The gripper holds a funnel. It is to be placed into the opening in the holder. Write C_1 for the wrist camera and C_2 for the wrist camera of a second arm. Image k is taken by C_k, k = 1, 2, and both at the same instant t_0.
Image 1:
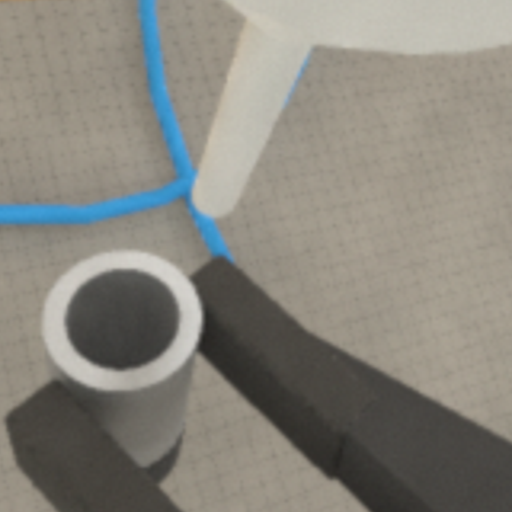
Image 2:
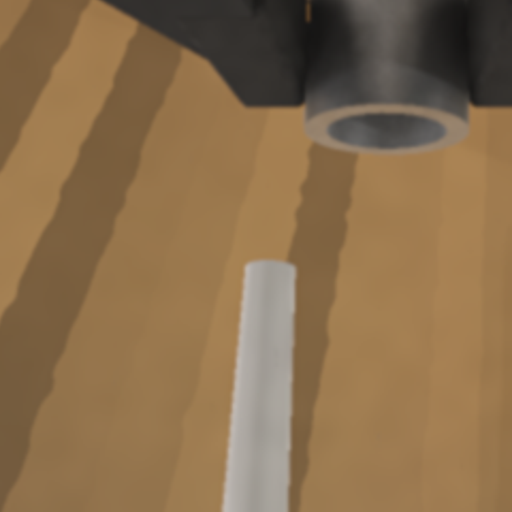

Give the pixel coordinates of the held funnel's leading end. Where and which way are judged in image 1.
(214, 196)

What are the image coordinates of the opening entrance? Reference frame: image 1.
(123, 317)

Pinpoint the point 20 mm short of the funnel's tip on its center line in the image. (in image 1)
(239, 133)

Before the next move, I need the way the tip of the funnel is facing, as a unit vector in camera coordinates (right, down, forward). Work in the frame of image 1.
[-0.30, 0.51, 0.81]

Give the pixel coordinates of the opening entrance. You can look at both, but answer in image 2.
(386, 132)

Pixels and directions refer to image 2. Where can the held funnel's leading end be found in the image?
(270, 267)

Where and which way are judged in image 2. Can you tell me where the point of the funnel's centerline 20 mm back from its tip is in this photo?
(261, 415)

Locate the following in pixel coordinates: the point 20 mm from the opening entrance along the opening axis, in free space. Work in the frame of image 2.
(385, 266)

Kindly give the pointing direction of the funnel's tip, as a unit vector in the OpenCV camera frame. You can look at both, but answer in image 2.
[0.00, -0.92, 0.39]

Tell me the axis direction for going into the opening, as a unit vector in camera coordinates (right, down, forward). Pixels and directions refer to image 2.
[0.01, -0.97, 0.24]

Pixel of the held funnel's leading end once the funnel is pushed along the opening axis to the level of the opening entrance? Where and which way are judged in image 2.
(277, 129)

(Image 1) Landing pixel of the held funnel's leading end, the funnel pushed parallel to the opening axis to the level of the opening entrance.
(204, 263)

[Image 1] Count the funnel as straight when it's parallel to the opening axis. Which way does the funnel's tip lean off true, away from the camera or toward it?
Away

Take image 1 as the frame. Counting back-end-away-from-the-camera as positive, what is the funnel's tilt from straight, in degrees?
-6.4 degrees

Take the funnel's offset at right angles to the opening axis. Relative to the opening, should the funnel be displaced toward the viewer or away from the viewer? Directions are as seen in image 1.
Toward the viewer

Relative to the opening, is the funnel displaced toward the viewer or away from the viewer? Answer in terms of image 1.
Away from the viewer

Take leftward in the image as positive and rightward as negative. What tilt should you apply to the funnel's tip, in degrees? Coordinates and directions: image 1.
-5.7°

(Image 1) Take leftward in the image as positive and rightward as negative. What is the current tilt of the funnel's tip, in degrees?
5.7°
